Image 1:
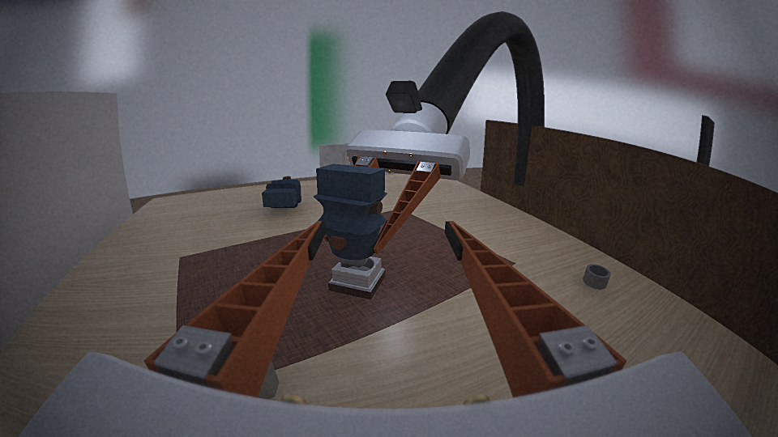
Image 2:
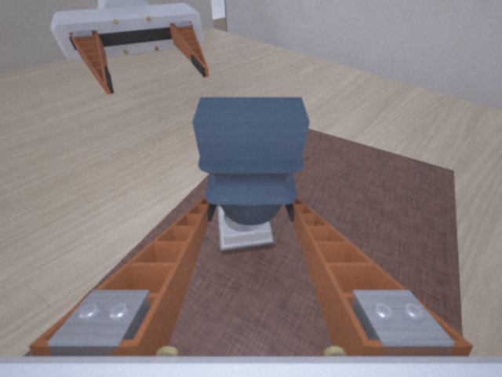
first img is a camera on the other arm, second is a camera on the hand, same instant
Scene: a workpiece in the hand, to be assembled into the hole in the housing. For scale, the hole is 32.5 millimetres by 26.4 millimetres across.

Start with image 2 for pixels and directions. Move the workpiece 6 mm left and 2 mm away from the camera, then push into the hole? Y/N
No. Twist the workpiece 9° counterclockwise, as seen from its top. Then make that move, and slide it straight in.
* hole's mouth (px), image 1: [357, 263]
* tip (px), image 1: [353, 261]
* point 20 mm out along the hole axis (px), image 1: [356, 245]
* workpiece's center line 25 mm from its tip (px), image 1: [352, 238]
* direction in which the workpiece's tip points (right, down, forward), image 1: [-0.01, 0.94, 0.35]
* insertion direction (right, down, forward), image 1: [-0.01, 0.94, 0.35]
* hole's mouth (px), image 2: [244, 213]
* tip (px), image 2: [250, 215]
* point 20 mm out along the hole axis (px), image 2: [243, 198]
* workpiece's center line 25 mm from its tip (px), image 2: [250, 195]
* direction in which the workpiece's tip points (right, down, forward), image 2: [0.00, 0.68, 0.73]
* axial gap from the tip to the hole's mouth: 0 mm
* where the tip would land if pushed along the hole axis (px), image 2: [250, 215]
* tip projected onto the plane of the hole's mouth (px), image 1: [353, 261]
